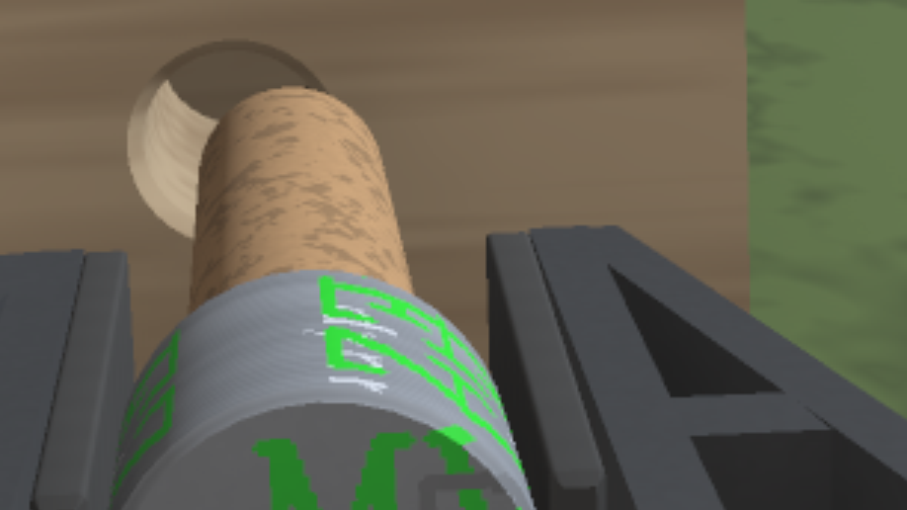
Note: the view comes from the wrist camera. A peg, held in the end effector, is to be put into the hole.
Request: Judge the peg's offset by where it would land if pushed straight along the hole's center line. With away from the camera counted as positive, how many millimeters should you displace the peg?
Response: -1.4 mm

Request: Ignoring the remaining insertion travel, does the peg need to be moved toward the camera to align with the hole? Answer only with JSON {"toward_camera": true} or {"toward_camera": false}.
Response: {"toward_camera": true}

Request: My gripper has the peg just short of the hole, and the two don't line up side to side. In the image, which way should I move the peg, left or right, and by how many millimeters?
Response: Left, 4.3 mm

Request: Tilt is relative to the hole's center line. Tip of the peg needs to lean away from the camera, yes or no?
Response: No

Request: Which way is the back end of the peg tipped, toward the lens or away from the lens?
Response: Toward the lens

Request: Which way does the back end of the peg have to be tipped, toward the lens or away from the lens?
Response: Away from the lens
